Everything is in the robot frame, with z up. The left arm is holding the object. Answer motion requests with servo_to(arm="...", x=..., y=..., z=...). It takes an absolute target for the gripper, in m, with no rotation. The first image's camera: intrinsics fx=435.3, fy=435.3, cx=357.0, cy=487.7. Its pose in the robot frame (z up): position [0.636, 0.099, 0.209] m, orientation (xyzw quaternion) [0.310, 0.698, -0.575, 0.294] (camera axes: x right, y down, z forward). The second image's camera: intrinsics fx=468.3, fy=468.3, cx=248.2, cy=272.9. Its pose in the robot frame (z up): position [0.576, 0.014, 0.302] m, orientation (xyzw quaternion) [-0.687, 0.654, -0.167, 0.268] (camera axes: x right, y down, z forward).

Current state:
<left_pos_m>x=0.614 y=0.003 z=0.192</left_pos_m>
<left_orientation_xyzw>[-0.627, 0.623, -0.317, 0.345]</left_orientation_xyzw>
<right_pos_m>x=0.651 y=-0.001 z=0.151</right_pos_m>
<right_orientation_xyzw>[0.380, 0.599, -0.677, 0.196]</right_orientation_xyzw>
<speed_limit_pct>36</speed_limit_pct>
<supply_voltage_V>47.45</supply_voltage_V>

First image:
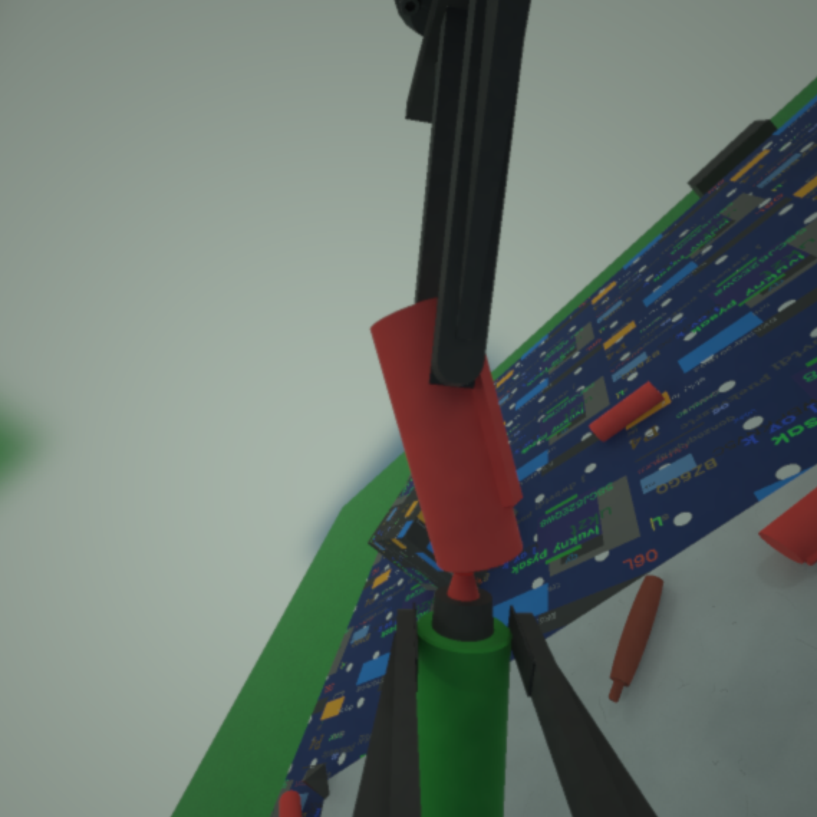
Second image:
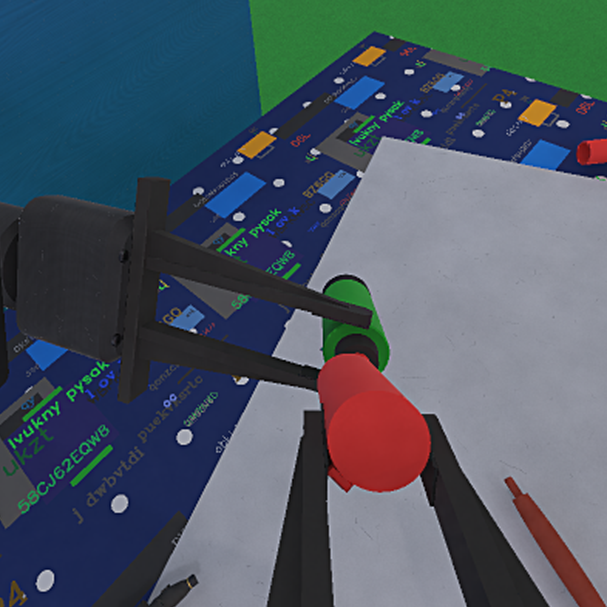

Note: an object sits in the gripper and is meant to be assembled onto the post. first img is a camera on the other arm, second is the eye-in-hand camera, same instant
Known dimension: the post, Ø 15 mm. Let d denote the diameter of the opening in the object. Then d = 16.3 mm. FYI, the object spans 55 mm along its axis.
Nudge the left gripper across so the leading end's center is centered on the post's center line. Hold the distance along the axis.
servo_to(arm="left", x=0.615, y=-0.001, z=0.194)
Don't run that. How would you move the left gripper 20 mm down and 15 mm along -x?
servo_to(arm="left", x=0.599, y=0.003, z=0.172)
